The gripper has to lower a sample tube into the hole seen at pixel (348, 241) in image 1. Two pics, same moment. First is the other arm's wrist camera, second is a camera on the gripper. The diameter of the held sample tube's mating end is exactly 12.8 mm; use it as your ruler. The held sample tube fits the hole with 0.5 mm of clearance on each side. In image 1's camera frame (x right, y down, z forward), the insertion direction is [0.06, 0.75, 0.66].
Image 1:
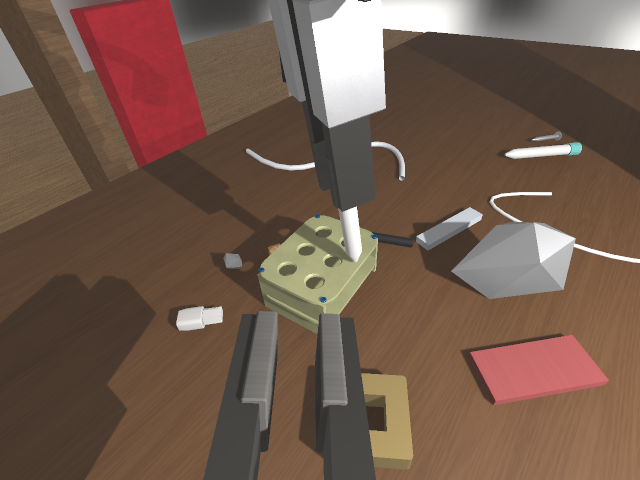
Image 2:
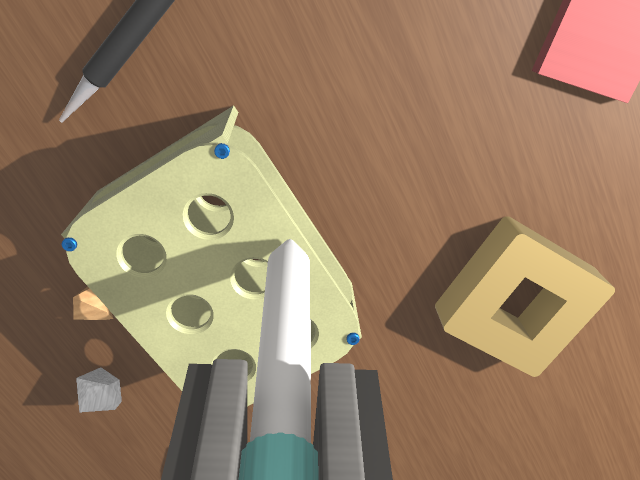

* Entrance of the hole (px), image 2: (208, 216)
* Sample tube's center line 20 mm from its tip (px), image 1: (352, 242)

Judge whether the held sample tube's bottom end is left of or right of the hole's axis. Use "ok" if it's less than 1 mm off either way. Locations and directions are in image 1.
Right

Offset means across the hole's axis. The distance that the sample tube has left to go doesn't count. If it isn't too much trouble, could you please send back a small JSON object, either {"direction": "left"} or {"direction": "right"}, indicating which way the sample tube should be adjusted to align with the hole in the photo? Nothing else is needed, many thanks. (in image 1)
{"direction": "left"}
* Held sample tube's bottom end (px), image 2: (289, 243)

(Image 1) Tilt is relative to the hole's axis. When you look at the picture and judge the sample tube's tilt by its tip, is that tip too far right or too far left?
The tip is too far right.

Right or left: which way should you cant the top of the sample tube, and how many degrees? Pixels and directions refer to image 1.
Right, 6.2 degrees
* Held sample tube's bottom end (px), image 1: (355, 260)
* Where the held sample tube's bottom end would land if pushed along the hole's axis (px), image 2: (289, 239)
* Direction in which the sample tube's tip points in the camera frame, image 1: [0.17, 0.72, 0.67]

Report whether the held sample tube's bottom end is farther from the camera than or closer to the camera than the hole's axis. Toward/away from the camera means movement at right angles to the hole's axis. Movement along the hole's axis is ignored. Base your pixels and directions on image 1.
Closer
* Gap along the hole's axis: 2.8 mm
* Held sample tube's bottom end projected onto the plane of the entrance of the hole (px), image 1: (355, 263)
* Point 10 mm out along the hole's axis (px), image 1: (348, 232)
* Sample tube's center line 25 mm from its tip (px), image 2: (287, 289)
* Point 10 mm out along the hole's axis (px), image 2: (204, 229)
